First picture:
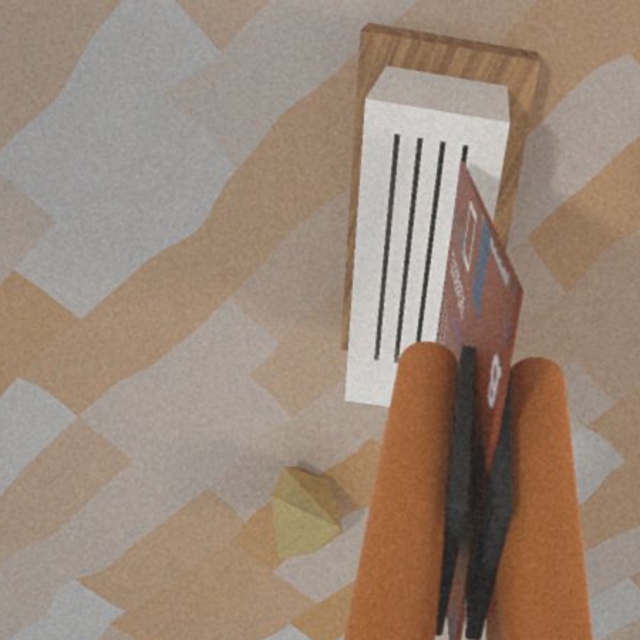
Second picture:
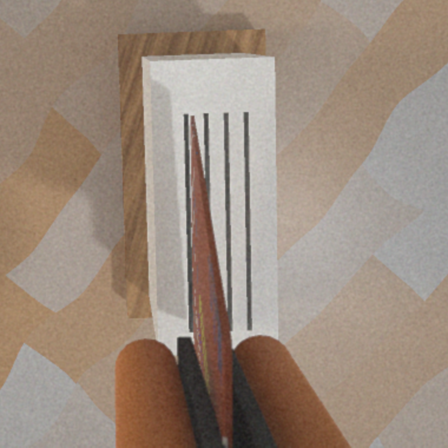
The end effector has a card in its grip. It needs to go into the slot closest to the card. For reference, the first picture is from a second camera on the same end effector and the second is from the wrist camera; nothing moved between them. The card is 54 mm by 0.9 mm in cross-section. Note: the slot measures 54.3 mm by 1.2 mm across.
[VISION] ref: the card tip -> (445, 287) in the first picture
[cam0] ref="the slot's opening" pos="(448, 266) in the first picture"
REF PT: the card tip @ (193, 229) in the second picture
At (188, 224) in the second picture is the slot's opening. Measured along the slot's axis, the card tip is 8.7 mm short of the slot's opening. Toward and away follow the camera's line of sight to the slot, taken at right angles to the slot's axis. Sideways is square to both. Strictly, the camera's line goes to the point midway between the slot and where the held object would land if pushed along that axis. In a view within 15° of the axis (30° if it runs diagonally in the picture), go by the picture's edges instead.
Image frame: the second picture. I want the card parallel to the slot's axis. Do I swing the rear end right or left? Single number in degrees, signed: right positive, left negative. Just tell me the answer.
+7
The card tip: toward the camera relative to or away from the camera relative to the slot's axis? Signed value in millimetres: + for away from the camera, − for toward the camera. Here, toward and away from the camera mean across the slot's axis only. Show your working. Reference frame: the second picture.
The second picture: tip at (193, 229), slot at (188, 224)
The first picture: tip at (445, 287), slot at (448, 266)
Let g be the gap along the axis, d the offset away from the second picture's camera, and s the offset to the right in the second picture
s ≈ 0.7 mm
In the second picture it looks 1.4 mm out along the axis: 0.3 g + 0.95 d - 0.01 s = 1.4
In the first picture it looks 4.7 mm out along the axis: 0.39 g - 0.86 d + 0.32 s = 4.7
Solving: g = 8.7 mm, d = -1.3 mm
=> -1.3
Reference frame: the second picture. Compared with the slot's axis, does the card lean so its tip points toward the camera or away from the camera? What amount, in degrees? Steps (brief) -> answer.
Tip at (193, 229)
50 mm back along its center line: (206, 362)
If it were straight, that would be at (235, 324)
The difference has a component of 25.9 px away from the camera
At about 6.23 px/mm, that's 25.9 / 6.23 = 4.2 mm
Its rear end leans asin(4.2 / 50) = 5° that way, so its tip points toward the camera
=> 5 deg toward
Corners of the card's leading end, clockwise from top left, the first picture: (459, 167), (463, 168), (433, 393), (429, 392)
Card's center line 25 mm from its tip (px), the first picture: (452, 327)
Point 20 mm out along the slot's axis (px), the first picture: (444, 303)
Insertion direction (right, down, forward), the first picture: [0.01, -0.56, 0.83]
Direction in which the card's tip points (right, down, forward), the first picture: [-0.10, -0.46, 0.88]
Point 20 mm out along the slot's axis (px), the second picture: (200, 251)
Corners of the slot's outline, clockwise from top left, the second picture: (183, 118), (188, 118), (193, 327), (188, 328)
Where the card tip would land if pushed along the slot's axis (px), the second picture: (189, 218)
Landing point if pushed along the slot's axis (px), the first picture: (447, 272)
